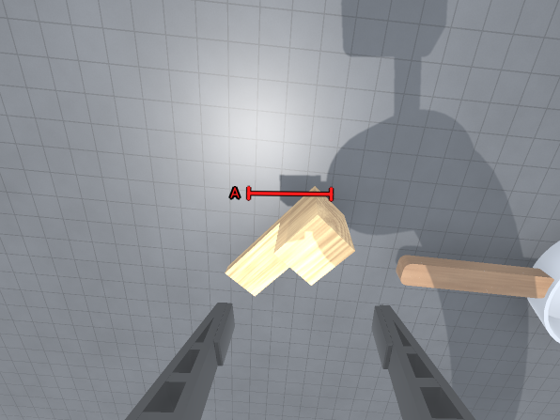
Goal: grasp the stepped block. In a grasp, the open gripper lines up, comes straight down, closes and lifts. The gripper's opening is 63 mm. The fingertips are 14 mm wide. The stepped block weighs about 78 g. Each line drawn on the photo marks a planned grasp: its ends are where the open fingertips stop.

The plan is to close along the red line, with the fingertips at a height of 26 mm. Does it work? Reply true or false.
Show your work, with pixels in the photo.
Open fingertips: (248, 193) and (331, 194)
Way in: clear.
The fingers overlap it by 37 mm from their tips.
They meet a corner or a slope.
That's too steep for friction to hold.
Answer: false
